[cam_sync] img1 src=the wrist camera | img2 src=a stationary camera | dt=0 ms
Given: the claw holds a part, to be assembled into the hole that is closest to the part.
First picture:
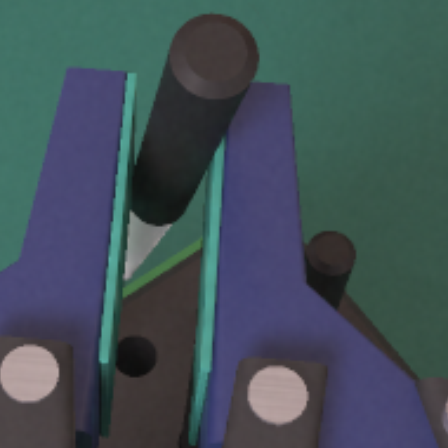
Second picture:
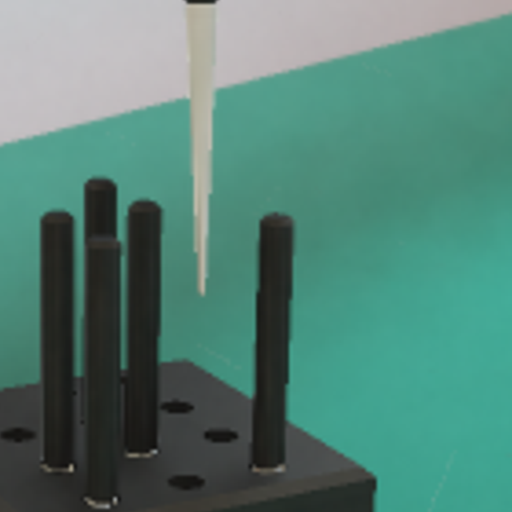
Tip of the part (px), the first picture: [126, 275]
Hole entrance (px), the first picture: [135, 356]
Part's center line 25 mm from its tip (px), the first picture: [139, 242]
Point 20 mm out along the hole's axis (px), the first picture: [137, 306]
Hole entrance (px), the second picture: [186, 482]
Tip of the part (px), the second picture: [201, 295]
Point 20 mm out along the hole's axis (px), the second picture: [188, 380]
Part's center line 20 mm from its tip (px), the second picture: [201, 182]
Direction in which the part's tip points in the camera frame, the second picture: [0.00, 0.99, 0.13]
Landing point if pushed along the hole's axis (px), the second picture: [197, 478]
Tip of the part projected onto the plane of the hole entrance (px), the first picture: [123, 368]

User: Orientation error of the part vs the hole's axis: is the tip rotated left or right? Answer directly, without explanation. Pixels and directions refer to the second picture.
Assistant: Right

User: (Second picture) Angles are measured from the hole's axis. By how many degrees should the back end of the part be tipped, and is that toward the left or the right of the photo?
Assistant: 2°, toward the right.

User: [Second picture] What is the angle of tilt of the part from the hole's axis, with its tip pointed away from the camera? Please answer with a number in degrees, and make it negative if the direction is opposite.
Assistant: -16

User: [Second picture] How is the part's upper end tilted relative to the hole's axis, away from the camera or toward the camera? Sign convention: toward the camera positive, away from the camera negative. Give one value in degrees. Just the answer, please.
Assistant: -16

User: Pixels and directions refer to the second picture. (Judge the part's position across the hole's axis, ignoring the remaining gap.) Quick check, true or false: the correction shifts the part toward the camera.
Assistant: True

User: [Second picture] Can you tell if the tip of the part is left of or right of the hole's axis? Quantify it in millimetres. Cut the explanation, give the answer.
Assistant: Right, 2.0 mm

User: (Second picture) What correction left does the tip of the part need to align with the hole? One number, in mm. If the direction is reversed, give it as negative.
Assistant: +2.0
